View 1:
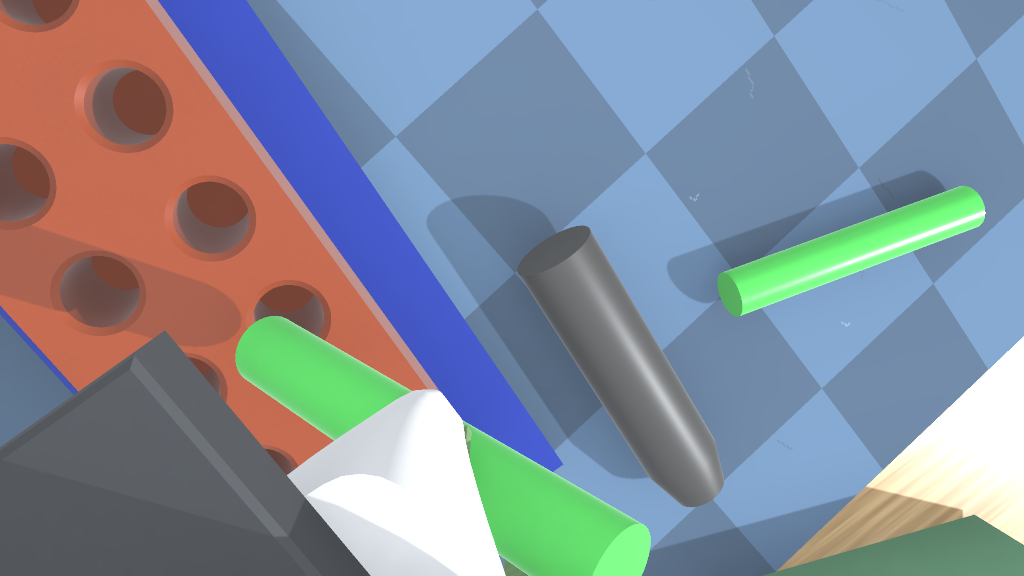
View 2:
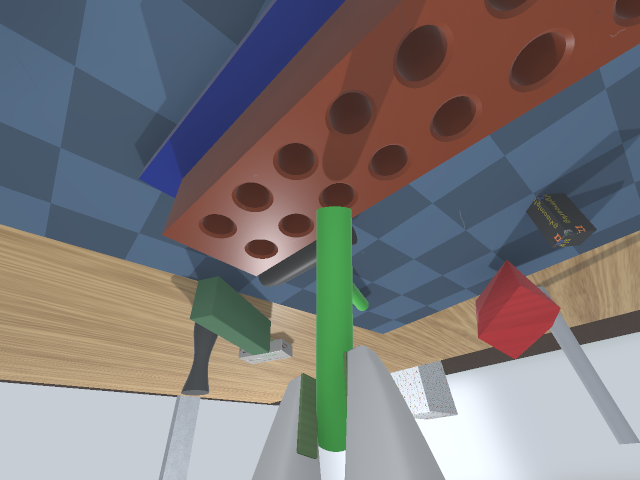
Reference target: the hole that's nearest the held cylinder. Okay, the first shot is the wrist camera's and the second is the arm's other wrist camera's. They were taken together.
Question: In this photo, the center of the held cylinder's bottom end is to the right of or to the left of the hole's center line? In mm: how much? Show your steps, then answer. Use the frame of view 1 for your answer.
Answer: Tip at (267, 349), hole at (289, 320)
Gap along the axis ≈ 11.2 mm
Pushed straight in, it lands at (267, 333)
Its miss has a component of 22.1 px to the left
Scale that way ≈ 5.05 px/mm
Offset = 22.1 / 5.05 = 4.4 mm
Answer: left, 4.4 mm
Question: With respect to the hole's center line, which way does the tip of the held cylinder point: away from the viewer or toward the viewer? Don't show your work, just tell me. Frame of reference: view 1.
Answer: toward
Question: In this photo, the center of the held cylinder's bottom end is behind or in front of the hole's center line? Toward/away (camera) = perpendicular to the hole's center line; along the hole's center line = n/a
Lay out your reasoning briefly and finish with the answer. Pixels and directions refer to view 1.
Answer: View 1: tip at (267, 349), hole at (289, 320)
View 2: tip at (334, 210), hole at (338, 197)
Let g be the gap along the axis, d the offset away from view 1's camera, and s the offset to the right in view 1
s ≈ -4.4 mm
In view 1 it looks 5.2 mm out along the axis: 0.27 g + 0.96 d + 0.04 s = 5.2
In view 2 it looks 4.5 mm out along the axis: 0.69 g - 0.01 d + 0.72 s = 4.5
Solving: g = 11.1 mm, d = 2.5 mm
Answer: behind
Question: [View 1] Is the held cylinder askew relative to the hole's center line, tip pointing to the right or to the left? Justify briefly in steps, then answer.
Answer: Tip at (267, 349)
50 mm back along its center line: (443, 460)
If it were straight, that would be at (268, 458)
The difference has a component of 179.8 px to the right
At about 6.93 px/mm, that's 179.8 / 6.93 = 25.9 mm
Its rear end leans asin(25.9 / 50) = 31° that way, so its tip points to the left
Answer: left
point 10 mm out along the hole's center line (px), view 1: (290, 334)
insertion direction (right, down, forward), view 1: [-0.26, -0.23, 0.94]
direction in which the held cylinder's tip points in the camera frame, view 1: [-0.72, -0.30, 0.63]
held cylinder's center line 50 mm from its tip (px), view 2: (334, 342)
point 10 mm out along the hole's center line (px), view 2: (341, 214)
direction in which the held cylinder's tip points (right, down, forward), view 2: [0.00, -0.99, 0.11]
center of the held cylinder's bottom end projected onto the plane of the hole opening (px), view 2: (331, 191)
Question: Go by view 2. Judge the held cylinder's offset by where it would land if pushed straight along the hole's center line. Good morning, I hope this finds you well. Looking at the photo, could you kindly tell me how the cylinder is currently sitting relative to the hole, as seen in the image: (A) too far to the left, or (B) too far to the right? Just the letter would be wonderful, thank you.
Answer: A
